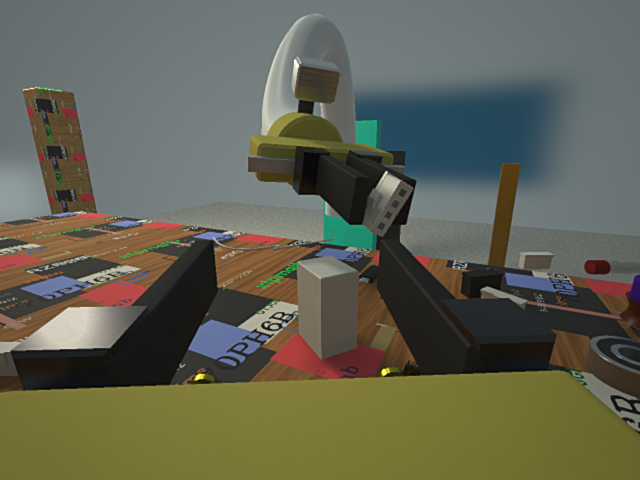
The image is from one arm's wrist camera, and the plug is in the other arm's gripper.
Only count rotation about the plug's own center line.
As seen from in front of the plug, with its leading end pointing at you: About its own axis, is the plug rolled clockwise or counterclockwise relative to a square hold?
Clockwise
